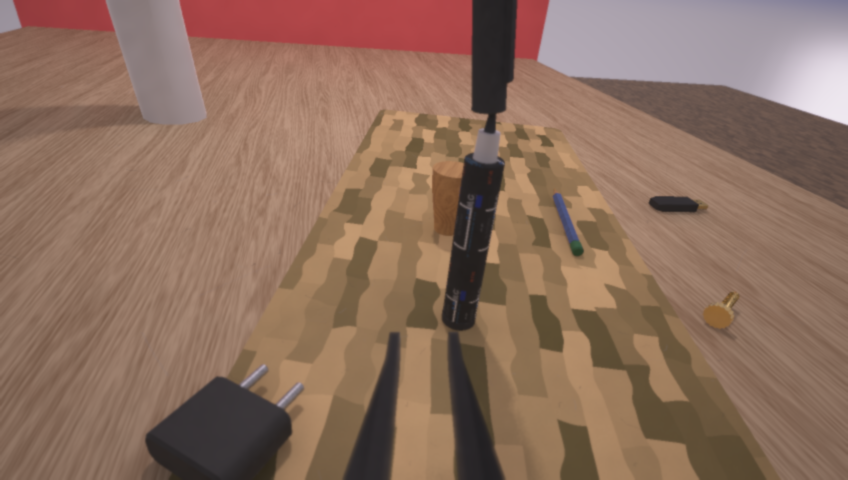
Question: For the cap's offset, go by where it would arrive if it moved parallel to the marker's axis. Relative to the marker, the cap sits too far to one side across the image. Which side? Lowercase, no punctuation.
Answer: left

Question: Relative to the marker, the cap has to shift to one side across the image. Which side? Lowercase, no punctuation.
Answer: right

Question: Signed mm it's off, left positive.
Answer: 2 mm

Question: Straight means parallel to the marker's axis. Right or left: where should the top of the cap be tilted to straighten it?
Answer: right

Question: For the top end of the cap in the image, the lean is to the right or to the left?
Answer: left

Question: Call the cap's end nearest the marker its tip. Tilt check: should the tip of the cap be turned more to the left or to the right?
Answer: left
